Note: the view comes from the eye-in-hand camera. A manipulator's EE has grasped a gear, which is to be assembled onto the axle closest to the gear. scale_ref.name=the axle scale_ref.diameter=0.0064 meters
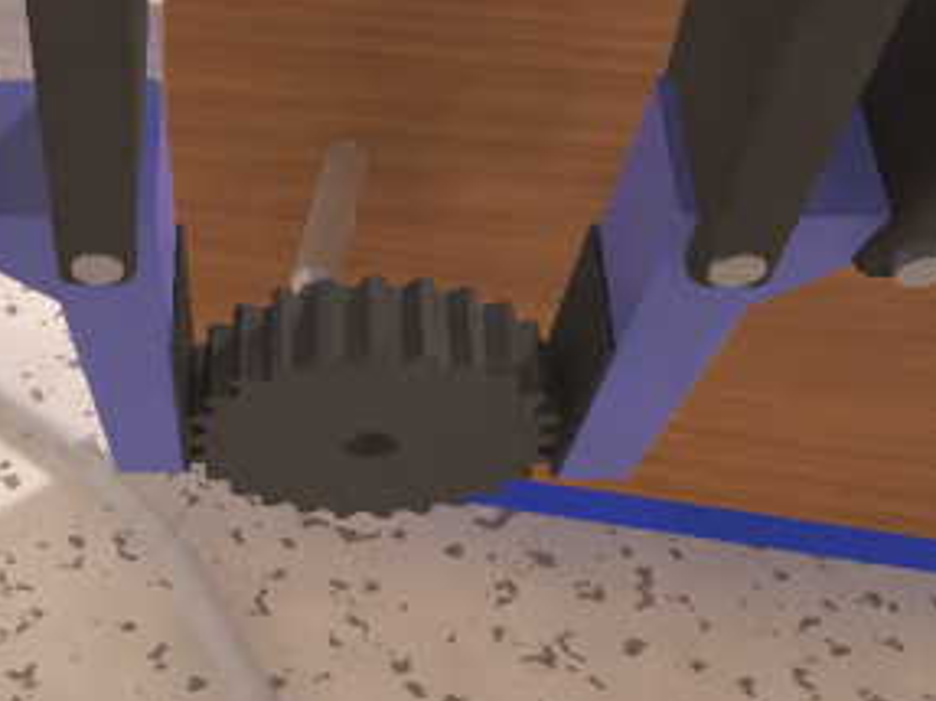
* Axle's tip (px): (313, 292)
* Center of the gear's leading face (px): (366, 374)
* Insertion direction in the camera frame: [0.22, -0.62, 0.75]
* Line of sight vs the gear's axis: 60°
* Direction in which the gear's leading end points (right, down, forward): [0.04, -0.87, 0.49]
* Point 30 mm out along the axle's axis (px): (276, 440)
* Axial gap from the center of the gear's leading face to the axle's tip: 17.9 mm
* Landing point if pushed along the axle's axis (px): (381, 290)
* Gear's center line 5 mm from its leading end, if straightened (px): (362, 400)

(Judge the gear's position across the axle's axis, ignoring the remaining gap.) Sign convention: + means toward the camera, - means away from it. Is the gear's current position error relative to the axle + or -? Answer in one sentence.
The error is +.

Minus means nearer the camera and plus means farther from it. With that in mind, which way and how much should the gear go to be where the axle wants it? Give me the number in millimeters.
+2.6 mm

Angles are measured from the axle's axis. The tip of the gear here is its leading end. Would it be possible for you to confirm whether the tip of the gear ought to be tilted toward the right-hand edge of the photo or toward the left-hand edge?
It ought to be tilted toward the right-hand edge.

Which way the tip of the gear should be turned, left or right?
It should be turned to the right.

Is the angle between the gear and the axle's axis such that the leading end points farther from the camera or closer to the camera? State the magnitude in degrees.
21° closer

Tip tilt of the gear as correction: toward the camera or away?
As correction, the tip should be tilted 21° away from the camera.
